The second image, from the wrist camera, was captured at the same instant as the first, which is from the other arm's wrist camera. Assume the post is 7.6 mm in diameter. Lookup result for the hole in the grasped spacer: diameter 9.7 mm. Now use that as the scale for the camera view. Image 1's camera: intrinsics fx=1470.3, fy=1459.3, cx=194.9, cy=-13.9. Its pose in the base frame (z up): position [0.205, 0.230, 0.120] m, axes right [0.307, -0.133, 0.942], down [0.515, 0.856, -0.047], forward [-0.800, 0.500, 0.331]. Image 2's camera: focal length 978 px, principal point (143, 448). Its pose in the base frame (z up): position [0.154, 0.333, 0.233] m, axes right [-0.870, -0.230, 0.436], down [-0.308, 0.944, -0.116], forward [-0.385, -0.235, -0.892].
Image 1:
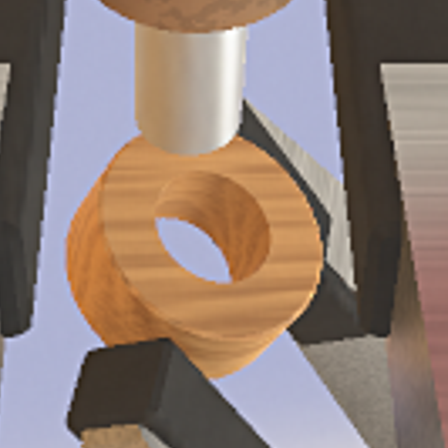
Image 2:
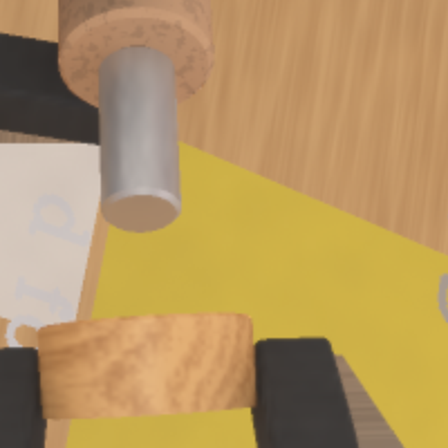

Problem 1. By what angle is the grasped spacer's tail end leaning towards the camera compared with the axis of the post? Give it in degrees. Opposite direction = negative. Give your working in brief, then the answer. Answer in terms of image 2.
If it were straight, the grasped spacer would be seen about 65° from end-on
It's seen about 87° from end-on
Its tail end leans 87 - 65 = 22° further from the camera, so its leading end points nearer to the camera
Final answer: -22
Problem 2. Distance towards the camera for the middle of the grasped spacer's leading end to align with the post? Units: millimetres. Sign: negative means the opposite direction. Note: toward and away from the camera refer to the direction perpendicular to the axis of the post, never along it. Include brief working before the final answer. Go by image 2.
Image 2: leading end at (144, 322), post at (141, 214)
Image 1: leading end at (213, 225), post at (187, 118)
Let g be the gap along the axis, d the offset away from image 2's camera, and s the offset to the right in image 2
s ≈ 0.0 mm
In image 2 it looks 9.2 mm out along the axis: 0.85 g + 0.52 d = 9.2
In image 1 it looks 2.3 mm across the axis (right is positive): -0.99 d + 0.17 s = 2.3
Solving: g = 12.2 mm, d = -2.3 mm
Final answer: -2.3
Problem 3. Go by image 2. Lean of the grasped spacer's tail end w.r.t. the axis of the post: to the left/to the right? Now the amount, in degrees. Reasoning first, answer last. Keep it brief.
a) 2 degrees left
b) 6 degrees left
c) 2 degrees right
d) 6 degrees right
Leading end at (144, 322)
10 mm back along its center line: (151, 436)
If it were straight, that would be at (147, 430)
The difference has a component of 3.2 px to the right
At about 11.57 px/mm, that's 3.2 / 11.57 = 0.3 mm
Its tail end leans asin(0.3 / 10) = 2° that way, so its leading end points to the left
Final answer: c
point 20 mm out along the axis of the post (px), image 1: (182, 277)
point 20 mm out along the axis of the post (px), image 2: (147, 415)
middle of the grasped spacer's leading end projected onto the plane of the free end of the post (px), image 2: (140, 200)
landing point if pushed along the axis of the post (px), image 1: (219, 123)
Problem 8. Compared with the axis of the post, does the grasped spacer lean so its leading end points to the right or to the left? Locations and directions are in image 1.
right
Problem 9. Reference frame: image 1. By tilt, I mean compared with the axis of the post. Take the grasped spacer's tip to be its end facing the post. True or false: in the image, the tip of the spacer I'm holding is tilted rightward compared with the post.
True
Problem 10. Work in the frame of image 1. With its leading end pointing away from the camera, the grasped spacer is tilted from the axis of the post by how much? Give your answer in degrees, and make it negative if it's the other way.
-5
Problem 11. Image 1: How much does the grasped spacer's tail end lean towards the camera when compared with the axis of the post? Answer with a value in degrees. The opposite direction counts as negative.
-5
